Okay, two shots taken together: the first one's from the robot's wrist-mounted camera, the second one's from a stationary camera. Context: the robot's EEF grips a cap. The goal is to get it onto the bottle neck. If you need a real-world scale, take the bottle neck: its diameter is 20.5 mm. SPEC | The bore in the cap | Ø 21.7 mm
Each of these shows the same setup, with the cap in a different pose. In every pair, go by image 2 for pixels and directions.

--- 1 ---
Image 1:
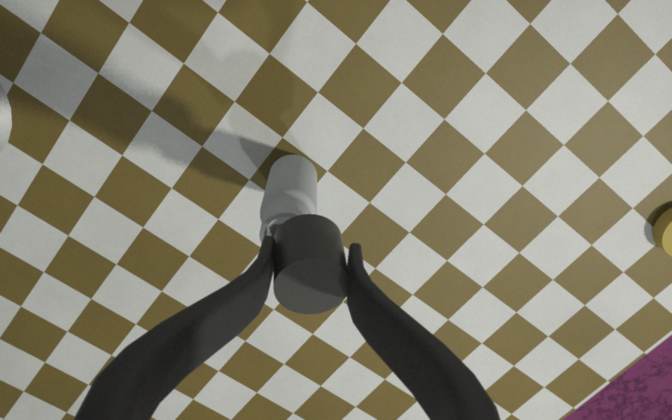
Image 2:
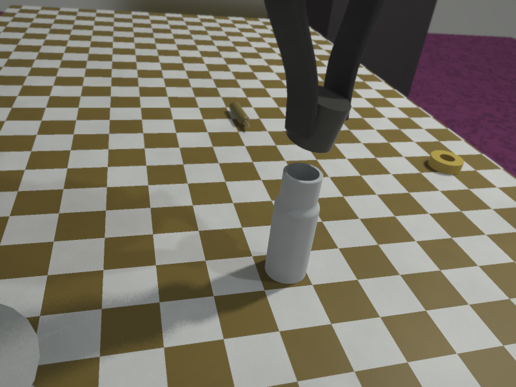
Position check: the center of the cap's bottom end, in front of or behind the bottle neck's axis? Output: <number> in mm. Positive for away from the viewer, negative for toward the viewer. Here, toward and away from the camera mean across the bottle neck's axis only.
+10
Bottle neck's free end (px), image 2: [303, 172]

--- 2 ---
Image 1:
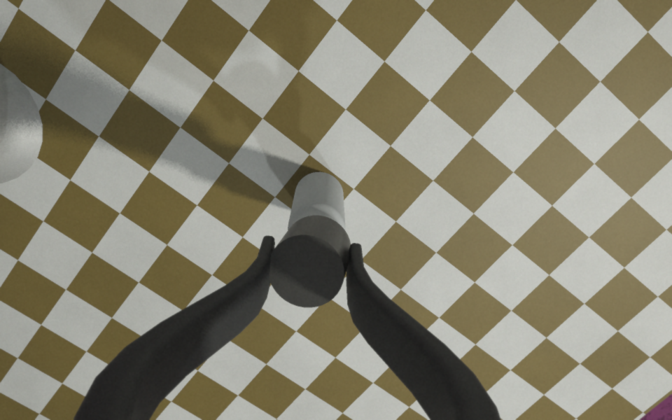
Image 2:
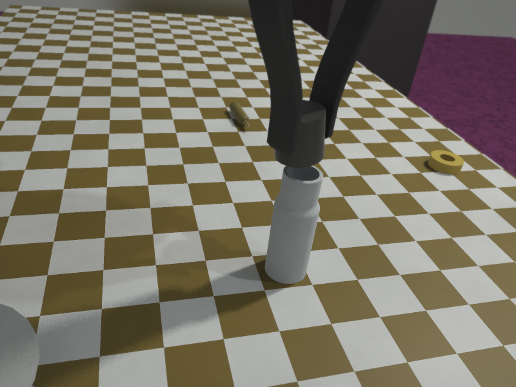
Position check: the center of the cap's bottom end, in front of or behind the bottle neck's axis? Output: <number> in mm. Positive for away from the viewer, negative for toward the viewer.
+3
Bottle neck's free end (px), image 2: [303, 172]
